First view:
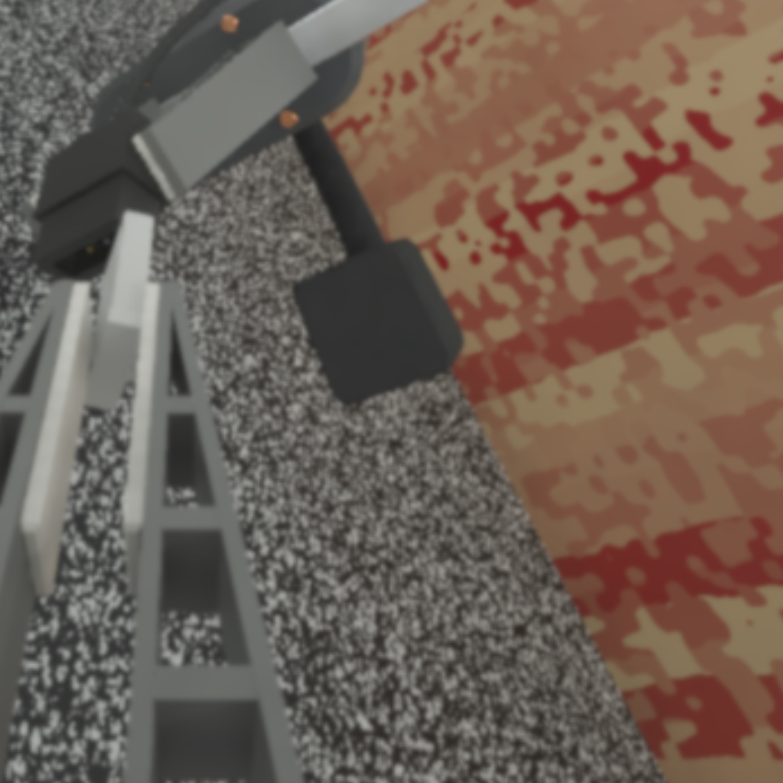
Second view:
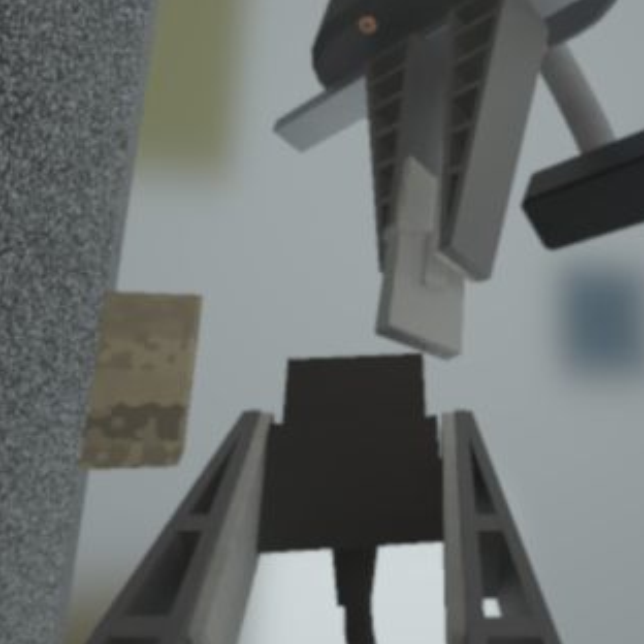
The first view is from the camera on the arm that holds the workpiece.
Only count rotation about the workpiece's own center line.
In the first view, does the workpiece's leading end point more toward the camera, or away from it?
away
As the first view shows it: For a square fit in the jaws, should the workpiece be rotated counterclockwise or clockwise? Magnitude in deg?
17° counterclockwise
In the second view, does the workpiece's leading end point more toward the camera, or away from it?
toward
